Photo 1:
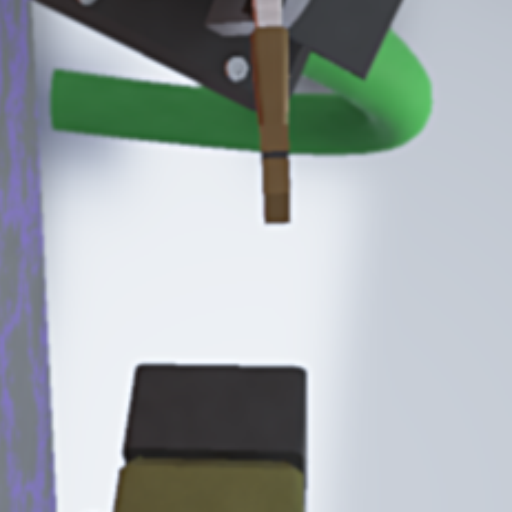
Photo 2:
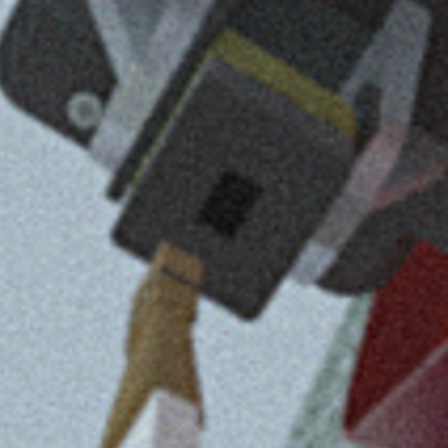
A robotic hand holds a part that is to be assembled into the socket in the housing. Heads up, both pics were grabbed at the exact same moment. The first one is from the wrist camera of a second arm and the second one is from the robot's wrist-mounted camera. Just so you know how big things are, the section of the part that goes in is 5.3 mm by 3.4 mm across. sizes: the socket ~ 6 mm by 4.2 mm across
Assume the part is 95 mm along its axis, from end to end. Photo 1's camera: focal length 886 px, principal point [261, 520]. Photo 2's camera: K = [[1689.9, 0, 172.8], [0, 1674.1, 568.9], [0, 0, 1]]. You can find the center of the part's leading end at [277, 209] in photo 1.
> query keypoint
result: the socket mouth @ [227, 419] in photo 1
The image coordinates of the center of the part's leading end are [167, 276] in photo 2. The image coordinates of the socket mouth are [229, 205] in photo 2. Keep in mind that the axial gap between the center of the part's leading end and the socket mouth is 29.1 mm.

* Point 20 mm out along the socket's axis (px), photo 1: [241, 274]
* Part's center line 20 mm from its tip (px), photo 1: [272, 100]
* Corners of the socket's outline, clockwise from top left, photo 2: [226, 167], [264, 189], [231, 242], [194, 220]
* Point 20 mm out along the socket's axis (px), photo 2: [210, 274]
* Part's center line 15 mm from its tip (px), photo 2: [158, 356]
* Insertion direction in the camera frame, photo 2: [0.11, -0.48, 0.87]
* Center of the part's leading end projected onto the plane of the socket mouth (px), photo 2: [201, 174]
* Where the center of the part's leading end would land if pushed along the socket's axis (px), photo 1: [262, 414]
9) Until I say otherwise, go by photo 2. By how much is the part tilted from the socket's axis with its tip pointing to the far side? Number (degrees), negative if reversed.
-2
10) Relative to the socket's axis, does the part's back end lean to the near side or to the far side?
Far side
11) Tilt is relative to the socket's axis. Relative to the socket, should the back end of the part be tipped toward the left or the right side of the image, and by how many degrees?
Toward the left side, 4 degrees
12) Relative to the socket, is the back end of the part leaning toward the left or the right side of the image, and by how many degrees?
Toward the right side, 4 degrees
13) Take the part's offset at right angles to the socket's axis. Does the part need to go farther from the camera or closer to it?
Farther from the camera, by 2.0 mm.
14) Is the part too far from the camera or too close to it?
Too close to the camera, by 2.0 mm.
